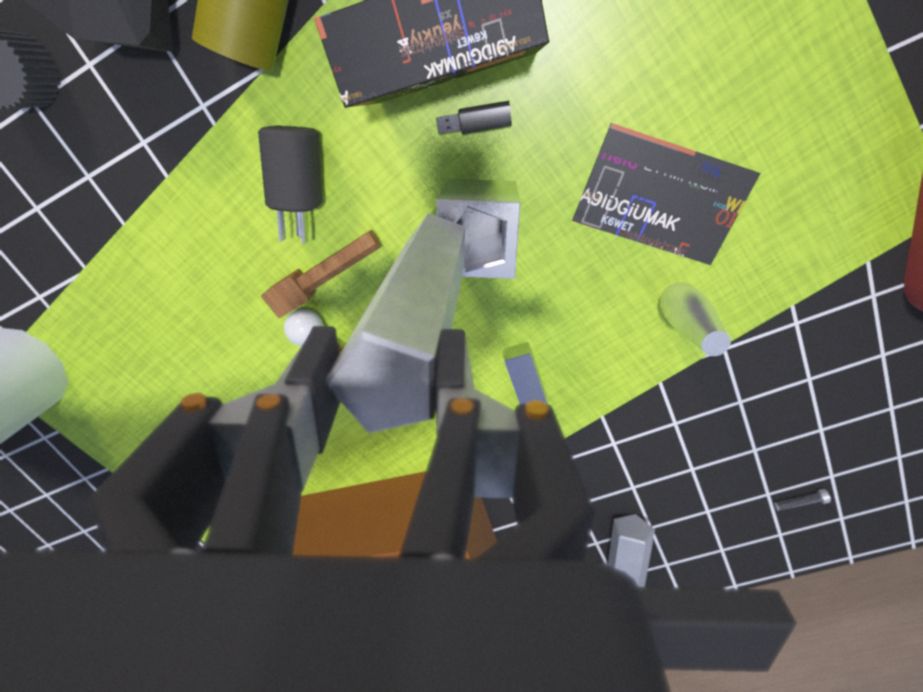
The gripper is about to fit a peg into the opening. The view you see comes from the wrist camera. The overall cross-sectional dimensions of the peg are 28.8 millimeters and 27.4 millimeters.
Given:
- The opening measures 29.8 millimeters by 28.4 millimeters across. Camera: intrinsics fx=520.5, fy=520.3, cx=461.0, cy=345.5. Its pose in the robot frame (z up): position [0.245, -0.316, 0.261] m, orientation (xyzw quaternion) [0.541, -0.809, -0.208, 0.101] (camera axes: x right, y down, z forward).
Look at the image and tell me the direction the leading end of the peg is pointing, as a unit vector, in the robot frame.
[0.00, 0.00, -1.00]
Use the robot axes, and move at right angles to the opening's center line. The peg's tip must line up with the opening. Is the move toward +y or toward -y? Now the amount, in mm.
-y, 16.5 mm
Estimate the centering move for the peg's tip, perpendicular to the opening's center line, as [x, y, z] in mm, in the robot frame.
[-6.2, -16.5, 0.0]
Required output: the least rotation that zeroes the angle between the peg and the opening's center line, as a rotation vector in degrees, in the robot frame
[0, 0, 0]
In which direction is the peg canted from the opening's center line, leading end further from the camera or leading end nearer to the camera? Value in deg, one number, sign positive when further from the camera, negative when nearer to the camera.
0
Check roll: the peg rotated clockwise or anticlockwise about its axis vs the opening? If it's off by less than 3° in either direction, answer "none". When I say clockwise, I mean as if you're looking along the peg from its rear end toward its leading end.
none
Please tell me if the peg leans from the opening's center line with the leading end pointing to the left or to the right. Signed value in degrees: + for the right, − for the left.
0
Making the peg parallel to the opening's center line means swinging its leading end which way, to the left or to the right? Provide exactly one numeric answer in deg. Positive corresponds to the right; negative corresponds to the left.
0
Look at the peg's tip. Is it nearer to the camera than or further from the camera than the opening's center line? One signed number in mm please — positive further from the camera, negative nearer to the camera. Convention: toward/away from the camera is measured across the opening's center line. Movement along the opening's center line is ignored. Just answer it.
5.1
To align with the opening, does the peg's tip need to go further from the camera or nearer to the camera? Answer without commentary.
Nearer
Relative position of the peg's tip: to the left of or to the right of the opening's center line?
Left
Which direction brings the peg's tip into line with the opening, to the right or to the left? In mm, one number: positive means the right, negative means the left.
16.9
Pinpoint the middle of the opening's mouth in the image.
(476, 240)
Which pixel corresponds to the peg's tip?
(438, 244)
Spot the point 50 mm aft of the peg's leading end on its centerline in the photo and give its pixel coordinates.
(424, 279)
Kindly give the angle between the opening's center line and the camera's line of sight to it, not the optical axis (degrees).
15°
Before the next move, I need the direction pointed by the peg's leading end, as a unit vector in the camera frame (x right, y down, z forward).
[0.06, -0.44, 0.89]
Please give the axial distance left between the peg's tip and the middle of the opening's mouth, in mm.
4.4 mm
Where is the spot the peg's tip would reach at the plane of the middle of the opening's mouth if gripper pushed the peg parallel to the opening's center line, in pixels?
(439, 241)
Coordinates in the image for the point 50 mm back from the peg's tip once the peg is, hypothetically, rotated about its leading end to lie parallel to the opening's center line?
(425, 279)
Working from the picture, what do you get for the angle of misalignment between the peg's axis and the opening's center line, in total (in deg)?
0°
